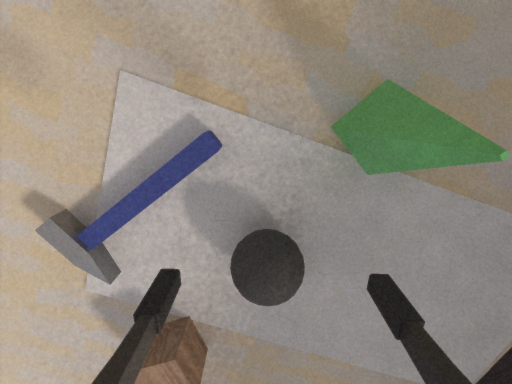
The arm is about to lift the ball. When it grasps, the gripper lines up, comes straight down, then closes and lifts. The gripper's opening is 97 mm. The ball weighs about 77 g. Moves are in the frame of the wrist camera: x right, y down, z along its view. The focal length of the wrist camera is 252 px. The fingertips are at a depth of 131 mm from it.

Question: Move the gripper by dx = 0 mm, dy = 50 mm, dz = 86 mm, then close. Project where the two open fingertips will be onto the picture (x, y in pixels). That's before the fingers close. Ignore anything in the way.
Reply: [210, 302] and [323, 304]

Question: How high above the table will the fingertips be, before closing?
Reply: 40 mm

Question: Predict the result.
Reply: A finger catches its edge, and pushes it aside.

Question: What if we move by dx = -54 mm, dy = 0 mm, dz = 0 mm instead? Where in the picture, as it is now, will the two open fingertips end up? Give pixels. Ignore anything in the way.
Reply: [76, 277] and [263, 281]

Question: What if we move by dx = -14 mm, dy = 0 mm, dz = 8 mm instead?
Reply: [160, 272] and [335, 276]
